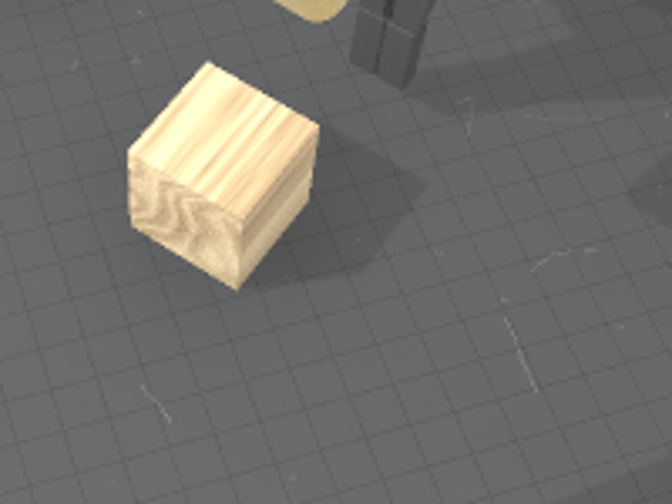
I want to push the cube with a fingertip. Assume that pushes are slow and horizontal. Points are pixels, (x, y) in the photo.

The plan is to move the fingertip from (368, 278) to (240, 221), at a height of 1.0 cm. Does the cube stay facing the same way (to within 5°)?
No.
